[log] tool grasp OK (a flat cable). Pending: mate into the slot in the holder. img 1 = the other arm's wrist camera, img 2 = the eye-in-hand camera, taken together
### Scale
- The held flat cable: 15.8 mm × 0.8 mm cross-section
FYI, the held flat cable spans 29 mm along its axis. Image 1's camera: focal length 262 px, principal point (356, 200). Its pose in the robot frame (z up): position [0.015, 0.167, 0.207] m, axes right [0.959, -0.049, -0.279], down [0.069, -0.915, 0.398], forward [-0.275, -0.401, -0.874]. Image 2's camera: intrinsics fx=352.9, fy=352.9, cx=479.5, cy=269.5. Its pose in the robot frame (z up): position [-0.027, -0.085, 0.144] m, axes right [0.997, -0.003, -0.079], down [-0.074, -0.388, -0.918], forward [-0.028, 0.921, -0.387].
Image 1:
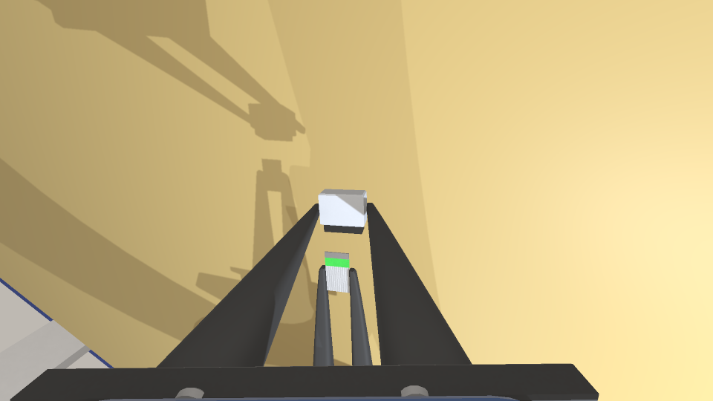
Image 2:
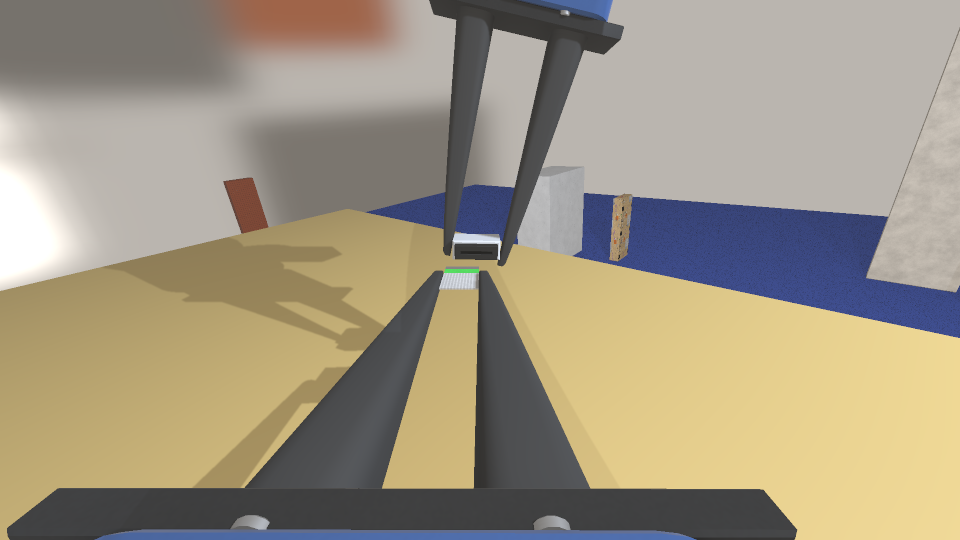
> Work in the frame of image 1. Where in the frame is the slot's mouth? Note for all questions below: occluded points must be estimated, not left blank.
(344, 230)

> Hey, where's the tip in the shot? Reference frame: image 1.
(336, 252)

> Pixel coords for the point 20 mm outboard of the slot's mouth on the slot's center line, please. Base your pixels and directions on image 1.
(345, 259)

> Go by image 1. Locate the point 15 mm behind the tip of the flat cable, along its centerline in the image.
(337, 273)

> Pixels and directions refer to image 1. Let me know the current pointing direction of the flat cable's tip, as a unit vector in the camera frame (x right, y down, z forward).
[-0.02, -0.95, -0.32]

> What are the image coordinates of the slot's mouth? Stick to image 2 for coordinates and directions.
(476, 253)

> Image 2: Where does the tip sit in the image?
(462, 267)

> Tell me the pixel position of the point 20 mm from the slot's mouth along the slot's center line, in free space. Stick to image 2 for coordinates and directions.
(475, 264)

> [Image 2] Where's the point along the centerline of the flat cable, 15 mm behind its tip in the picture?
(460, 277)

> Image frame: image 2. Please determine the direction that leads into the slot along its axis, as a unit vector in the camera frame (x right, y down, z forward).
[0.00, -0.30, 0.95]

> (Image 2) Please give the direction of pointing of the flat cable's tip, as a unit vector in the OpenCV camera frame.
[0.00, -0.30, 0.95]

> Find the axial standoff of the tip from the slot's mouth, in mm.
16.9 mm

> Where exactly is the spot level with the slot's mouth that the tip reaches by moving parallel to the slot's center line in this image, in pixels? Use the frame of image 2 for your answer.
(464, 257)

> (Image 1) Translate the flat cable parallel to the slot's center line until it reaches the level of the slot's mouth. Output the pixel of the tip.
(335, 228)

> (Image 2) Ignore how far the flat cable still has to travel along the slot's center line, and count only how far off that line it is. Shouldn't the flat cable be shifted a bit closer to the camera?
Yes

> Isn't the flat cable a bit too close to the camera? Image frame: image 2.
No

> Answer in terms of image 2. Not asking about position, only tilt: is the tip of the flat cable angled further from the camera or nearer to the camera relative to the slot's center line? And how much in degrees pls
0°

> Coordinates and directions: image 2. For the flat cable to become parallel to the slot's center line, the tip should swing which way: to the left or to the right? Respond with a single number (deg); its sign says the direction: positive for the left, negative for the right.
0

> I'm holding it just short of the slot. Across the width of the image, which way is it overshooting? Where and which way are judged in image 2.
To the left.

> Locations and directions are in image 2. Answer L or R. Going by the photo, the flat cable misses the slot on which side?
L
